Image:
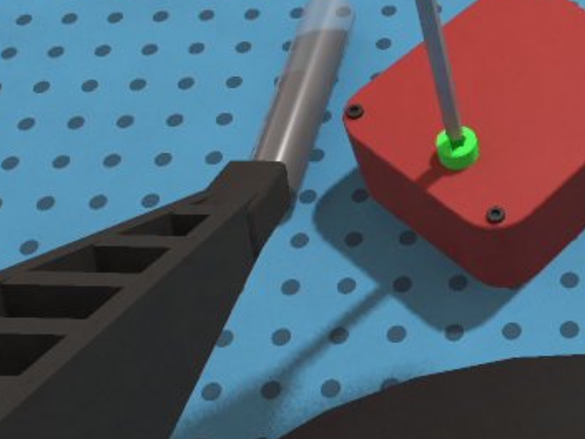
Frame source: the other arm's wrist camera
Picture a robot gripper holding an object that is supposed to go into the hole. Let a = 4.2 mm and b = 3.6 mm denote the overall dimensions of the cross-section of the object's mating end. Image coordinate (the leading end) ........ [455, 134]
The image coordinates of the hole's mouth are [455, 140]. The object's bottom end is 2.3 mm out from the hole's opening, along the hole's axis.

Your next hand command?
It's lined up and straight, so guide it straight in.

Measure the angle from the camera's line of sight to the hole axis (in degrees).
40

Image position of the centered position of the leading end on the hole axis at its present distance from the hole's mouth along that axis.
[454, 134]

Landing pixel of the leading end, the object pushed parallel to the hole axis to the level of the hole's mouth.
[456, 140]

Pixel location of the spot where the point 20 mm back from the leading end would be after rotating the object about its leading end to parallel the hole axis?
[442, 77]

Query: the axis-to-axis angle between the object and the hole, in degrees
0
